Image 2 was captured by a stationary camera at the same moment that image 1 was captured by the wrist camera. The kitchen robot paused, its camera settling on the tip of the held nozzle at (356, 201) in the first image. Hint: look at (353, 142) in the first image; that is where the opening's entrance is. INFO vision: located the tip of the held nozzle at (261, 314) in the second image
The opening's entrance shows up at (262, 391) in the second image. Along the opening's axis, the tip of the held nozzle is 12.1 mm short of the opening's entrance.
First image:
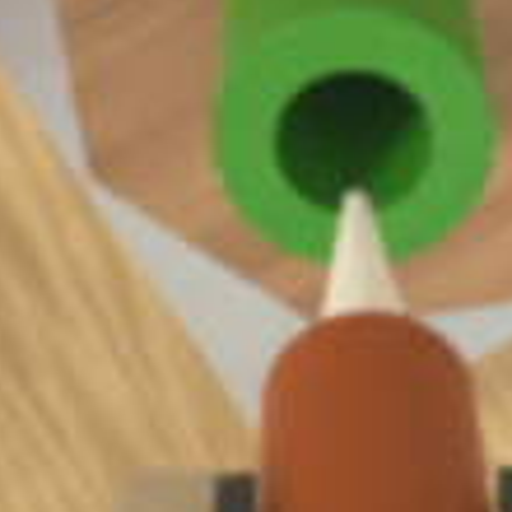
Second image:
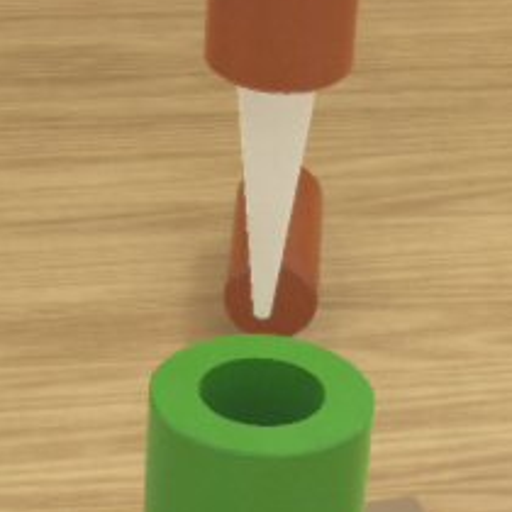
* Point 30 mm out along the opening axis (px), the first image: (359, 282)
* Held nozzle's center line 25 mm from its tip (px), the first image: (363, 329)
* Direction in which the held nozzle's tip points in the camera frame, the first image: [-0.02, -0.28, 0.96]
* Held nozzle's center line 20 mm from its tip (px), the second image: (270, 181)
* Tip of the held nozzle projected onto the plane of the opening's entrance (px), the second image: (256, 390)
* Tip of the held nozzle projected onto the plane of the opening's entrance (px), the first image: (354, 148)
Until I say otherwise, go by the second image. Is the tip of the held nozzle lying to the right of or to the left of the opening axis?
Left
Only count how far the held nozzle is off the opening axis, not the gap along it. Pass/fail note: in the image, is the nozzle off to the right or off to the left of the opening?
Off to the left
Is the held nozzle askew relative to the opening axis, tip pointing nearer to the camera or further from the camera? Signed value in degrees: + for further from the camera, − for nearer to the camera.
0
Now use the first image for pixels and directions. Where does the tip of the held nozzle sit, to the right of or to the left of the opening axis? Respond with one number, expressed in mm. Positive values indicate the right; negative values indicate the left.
0.0
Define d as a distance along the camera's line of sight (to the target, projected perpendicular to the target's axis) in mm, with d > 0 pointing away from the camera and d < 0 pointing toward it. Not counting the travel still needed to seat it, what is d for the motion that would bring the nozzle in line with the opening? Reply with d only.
-0.8
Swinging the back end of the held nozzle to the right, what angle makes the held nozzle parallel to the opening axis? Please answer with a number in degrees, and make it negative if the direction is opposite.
0
